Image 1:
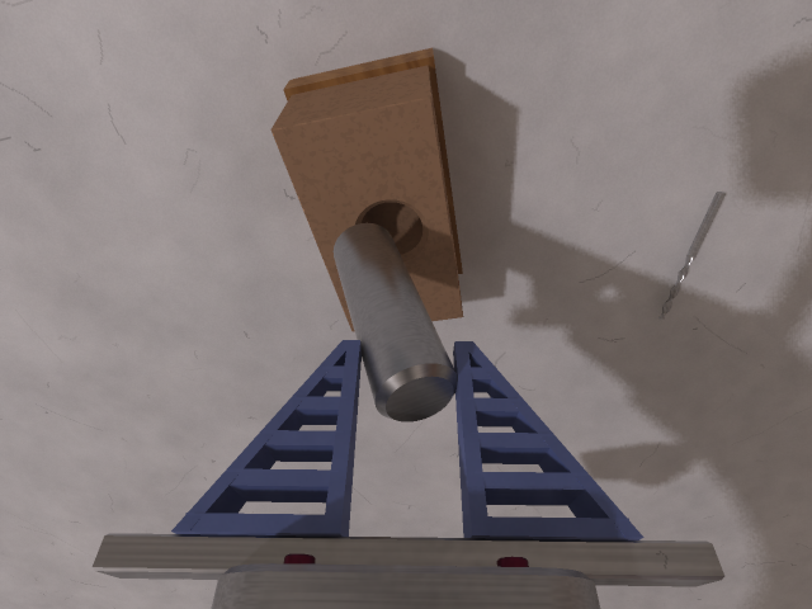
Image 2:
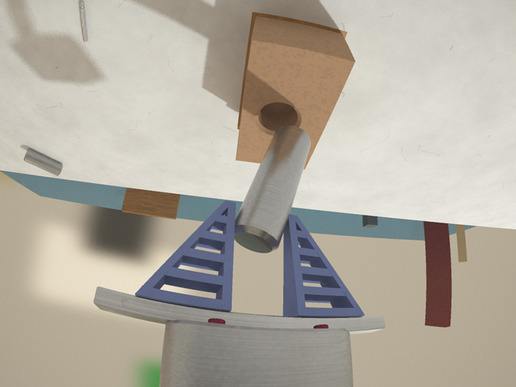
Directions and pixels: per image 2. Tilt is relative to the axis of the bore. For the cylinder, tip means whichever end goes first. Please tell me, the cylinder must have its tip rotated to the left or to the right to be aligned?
To the left.
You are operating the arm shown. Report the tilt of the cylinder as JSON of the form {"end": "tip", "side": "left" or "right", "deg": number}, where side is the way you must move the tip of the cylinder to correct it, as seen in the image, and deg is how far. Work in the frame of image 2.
{"end": "tip", "side": "left", "deg": 15}
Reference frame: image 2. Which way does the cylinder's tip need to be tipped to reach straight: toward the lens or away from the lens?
Toward the lens, by 6°.
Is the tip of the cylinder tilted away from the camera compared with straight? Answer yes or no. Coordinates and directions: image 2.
yes
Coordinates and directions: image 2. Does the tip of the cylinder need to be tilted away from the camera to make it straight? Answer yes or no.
no
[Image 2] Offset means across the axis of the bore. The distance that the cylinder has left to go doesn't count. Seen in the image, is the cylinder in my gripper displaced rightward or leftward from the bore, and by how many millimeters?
Rightward, 8.0 mm
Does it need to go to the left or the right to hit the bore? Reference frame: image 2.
left
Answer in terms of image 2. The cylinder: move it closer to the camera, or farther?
Closer
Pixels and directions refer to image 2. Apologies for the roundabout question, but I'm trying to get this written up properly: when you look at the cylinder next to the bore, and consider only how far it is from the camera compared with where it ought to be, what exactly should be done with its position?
Move it closer to the camera
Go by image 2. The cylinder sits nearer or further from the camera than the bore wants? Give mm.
Further, 4.6 mm.
